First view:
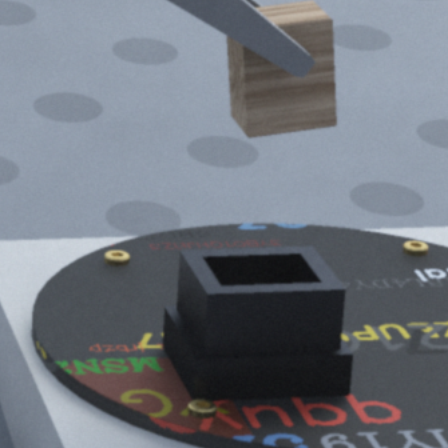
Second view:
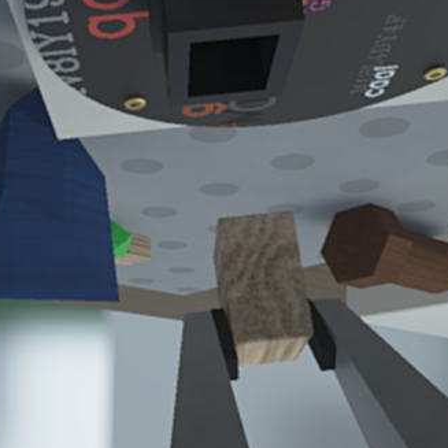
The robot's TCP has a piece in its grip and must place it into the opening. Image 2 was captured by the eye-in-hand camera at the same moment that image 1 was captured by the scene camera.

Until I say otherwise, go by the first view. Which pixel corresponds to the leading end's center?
(283, 122)
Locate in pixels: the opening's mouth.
(261, 269)
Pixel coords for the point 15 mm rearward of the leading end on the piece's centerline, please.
(280, 49)
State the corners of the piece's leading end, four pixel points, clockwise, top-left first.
(230, 117), (318, 105), (337, 126), (247, 138)
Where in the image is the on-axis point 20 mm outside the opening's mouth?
(268, 175)
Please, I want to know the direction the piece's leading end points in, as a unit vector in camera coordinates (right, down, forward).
[0.09, 0.94, 0.34]
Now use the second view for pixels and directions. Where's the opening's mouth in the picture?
(230, 68)
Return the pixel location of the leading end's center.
(250, 233)
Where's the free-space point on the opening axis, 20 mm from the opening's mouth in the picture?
(243, 171)
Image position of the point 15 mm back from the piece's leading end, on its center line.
(262, 313)
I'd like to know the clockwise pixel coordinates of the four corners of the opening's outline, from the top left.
(189, 42), (280, 33), (265, 90), (187, 97)
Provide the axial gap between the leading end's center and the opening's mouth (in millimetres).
31
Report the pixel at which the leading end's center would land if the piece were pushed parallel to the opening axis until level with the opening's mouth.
(229, 74)
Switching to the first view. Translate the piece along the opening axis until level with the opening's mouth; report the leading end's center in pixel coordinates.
(272, 268)
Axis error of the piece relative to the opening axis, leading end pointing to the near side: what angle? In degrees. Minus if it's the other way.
-2
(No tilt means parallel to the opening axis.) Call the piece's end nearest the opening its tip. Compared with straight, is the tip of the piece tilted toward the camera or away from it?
The tip is tilted 2° away from the camera.
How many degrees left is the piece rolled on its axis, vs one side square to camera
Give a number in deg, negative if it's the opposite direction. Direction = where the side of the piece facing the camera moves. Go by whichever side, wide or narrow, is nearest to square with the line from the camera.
-15
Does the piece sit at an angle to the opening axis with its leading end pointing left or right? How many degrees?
6° right
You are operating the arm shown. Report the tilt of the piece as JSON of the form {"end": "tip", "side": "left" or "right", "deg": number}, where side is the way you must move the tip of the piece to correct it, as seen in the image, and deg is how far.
{"end": "tip", "side": "left", "deg": 6}
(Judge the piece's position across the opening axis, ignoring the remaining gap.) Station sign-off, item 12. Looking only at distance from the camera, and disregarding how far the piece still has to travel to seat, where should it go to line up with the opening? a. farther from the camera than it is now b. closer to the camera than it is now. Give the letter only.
b
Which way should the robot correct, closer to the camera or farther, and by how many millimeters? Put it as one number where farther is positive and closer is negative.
-1 mm
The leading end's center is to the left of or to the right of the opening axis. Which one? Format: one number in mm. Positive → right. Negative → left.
2
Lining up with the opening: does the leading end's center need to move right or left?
left
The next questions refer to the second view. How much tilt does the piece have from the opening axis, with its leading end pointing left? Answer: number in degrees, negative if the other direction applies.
1
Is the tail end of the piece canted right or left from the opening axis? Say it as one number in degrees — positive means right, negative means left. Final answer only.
1
